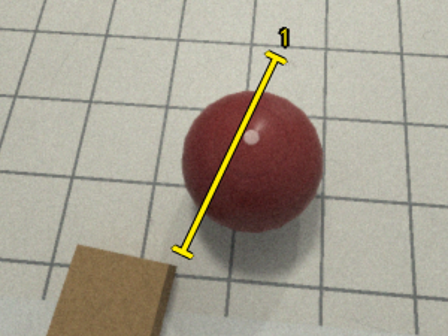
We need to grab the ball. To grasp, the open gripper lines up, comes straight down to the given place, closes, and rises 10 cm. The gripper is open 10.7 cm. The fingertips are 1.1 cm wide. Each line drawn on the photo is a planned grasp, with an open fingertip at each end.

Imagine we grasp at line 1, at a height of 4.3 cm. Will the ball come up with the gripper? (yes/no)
yes
